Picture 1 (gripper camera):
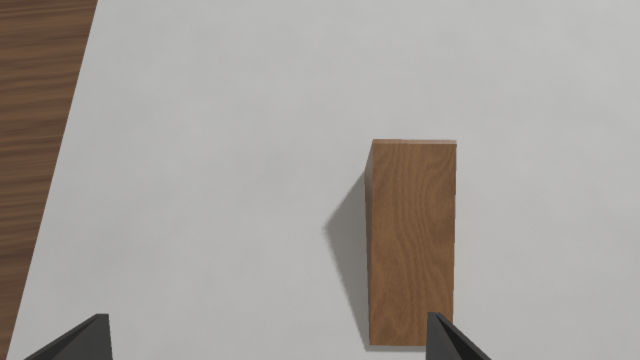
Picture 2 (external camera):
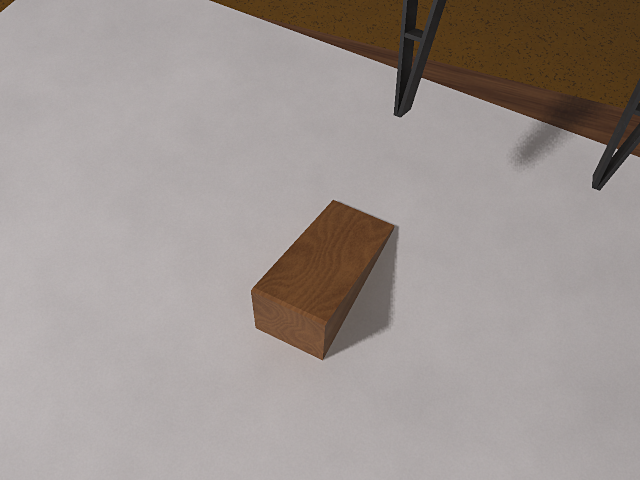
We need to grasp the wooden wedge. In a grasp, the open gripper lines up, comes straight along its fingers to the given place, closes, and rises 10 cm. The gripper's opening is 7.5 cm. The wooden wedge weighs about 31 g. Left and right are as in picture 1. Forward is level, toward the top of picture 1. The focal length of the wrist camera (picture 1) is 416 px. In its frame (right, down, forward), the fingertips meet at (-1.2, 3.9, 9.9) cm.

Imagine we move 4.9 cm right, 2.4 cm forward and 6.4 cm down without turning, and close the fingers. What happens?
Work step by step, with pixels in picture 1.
Open fingertips: (319, 277) and (505, 276)
Their height above the table: 1.8 cm
Way in: clear.
Between the pads: nothing. They close 0.3 cm short of it.
Answer: The fingers miss it, and close on air.

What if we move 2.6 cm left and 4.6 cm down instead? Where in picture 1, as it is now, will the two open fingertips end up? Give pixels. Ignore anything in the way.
(97, 341) and (317, 340)

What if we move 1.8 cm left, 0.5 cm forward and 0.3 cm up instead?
(30, 320) and (349, 318)

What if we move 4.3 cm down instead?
(170, 341) and (395, 340)

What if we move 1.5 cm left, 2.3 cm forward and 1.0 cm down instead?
(89, 256) and (357, 255)

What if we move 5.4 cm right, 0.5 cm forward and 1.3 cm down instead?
(337, 323) and (612, 322)

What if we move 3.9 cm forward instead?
(136, 191) and (413, 190)
